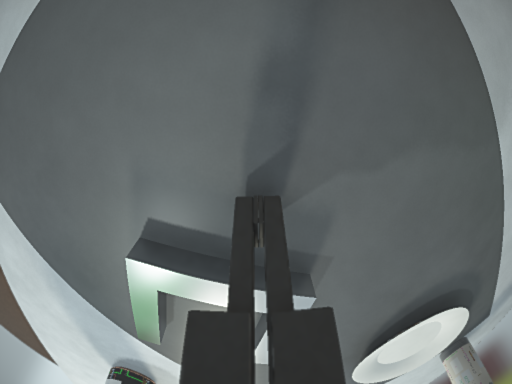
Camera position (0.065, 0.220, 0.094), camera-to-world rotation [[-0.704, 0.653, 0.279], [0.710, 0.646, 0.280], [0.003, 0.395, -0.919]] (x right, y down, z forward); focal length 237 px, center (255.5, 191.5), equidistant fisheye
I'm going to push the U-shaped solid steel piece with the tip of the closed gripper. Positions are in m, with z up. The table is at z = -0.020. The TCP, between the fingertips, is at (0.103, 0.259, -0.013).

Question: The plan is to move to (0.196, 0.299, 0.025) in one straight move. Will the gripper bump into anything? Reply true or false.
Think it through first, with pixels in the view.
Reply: Path of the gripper's tip: (258, 208) to (199, 362)
Height above the table: 0.007 m to 0.045 m
After 0.034 m, a finger hits the U-shaped solid steel piece at (218, 283).
Answer: true

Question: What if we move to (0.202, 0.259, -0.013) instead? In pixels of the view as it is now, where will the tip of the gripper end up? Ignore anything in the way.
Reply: (159, 294)

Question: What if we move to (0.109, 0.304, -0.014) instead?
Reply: (303, 260)

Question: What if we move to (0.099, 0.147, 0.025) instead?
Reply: (50, 51)

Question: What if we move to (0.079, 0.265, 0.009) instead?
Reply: (309, 205)
